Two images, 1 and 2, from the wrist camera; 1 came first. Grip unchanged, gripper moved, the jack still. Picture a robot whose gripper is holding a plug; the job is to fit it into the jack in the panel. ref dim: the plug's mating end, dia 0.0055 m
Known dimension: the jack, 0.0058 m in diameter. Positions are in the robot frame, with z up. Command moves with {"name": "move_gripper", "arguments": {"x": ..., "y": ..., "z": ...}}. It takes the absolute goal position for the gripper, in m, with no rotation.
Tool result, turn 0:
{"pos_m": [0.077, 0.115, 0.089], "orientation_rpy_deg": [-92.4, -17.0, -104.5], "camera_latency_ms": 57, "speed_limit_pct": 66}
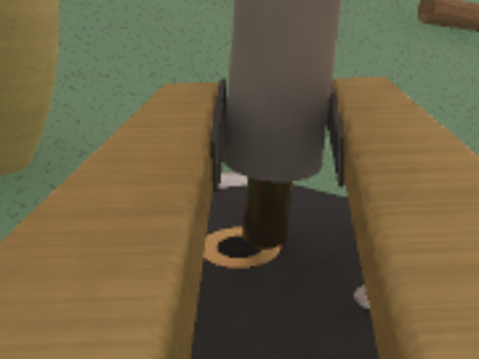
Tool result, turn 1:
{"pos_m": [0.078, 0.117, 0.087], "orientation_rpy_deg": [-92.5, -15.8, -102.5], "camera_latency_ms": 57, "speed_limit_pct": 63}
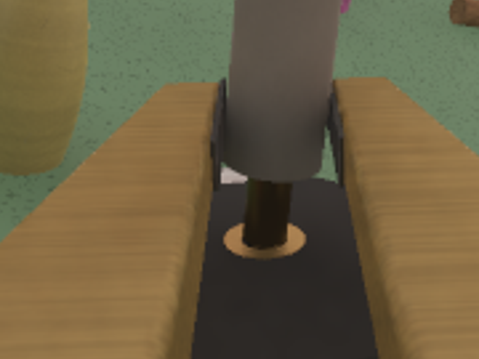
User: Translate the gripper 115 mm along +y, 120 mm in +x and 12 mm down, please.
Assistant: {"name": "move_gripper", "arguments": {"x": 0.198, "y": 0.232, "z": 0.075}}
